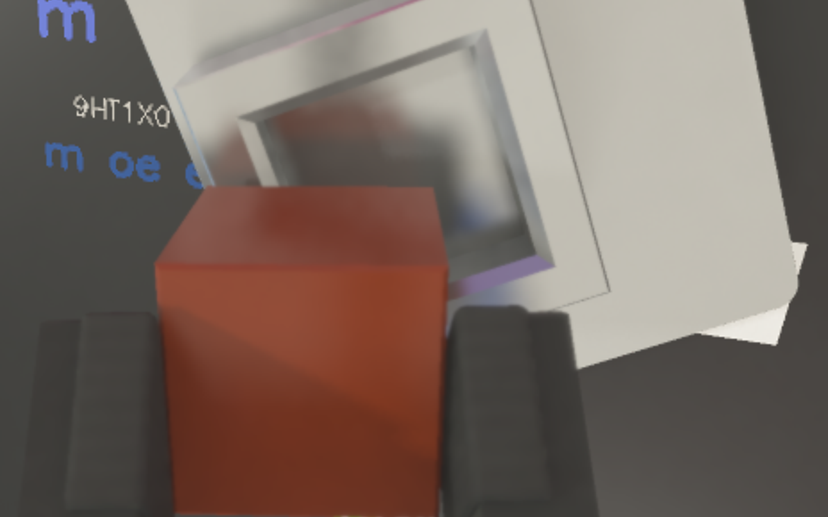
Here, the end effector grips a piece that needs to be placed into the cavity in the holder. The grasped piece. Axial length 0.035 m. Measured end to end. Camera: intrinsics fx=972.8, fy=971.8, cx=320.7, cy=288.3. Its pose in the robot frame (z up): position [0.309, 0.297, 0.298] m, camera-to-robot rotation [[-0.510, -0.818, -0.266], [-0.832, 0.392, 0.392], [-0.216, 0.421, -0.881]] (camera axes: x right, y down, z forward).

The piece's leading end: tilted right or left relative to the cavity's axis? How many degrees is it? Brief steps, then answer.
Leading end at (320, 290)
30 mm back along its center line: (305, 379)
If it were straight, that would be at (316, 383)
The difference has a component of 10.1 px left
At about 8.44 px/mm, that's 10.1 / 8.44 = 1.2 mm
Its rear end leans asin(1.2 / 30) = 2° that way, so its leading end points right
So: Right, 2°
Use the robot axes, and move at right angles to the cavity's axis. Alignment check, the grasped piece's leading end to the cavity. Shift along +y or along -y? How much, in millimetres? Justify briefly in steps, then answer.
Move right ≈ 12.4 mm, along [-0.44, -0.87, -0.21]
Move to the far side ≈ -12.8 mm, along [-0.89, 0.44, 0.06]
y: 12.4 × -0.87 + -12.8 × 0.44 = -16.4 mm
So: -y, 16.4 mm
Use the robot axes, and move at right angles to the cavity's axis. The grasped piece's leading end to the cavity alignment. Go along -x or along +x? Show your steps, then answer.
Move right ≈ 12.4 mm, along [-0.44, -0.87, -0.21]
Move to the far side ≈ -12.8 mm, along [-0.89, 0.44, 0.06]
x: 12.4 × -0.44 + -12.8 × -0.89 = 5.9 mm
So: +x
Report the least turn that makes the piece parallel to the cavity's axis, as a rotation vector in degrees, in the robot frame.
[1, -2, 0]
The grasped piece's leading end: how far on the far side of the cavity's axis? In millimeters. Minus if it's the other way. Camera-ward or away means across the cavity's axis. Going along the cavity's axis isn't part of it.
12.8
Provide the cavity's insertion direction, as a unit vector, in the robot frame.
[0.04, 0.21, -0.98]
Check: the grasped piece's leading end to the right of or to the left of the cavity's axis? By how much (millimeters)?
Left, 12.4 mm
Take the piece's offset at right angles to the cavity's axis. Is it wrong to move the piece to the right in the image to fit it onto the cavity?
No
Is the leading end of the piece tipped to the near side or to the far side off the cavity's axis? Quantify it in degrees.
Far side, 1°
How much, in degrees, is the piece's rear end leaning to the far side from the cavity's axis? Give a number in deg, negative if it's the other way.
-1
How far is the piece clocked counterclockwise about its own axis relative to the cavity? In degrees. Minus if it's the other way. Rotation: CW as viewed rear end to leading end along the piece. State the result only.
-19
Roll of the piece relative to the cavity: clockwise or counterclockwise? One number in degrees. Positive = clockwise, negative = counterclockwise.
19
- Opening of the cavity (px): (399, 194)
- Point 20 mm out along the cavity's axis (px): (409, 237)
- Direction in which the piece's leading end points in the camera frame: [0.06, -0.35, 0.94]
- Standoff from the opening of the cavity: 3.7 mm
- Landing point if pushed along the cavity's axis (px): (321, 281)
